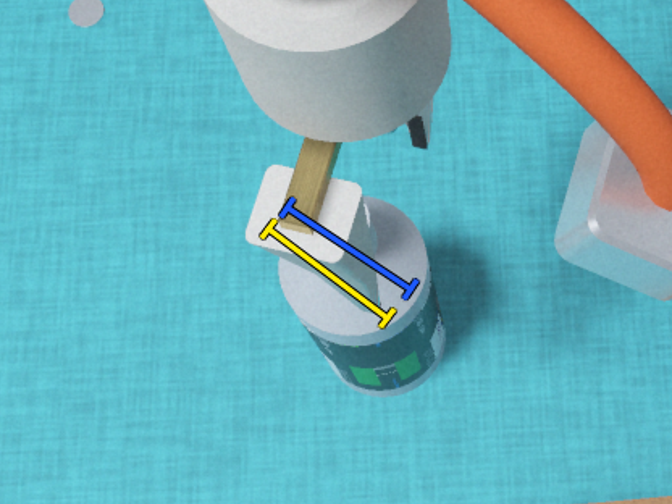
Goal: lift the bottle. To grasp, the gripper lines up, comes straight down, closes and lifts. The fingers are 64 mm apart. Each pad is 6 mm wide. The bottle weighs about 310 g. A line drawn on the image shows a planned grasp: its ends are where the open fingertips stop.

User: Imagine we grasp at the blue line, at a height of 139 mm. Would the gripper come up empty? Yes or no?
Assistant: No
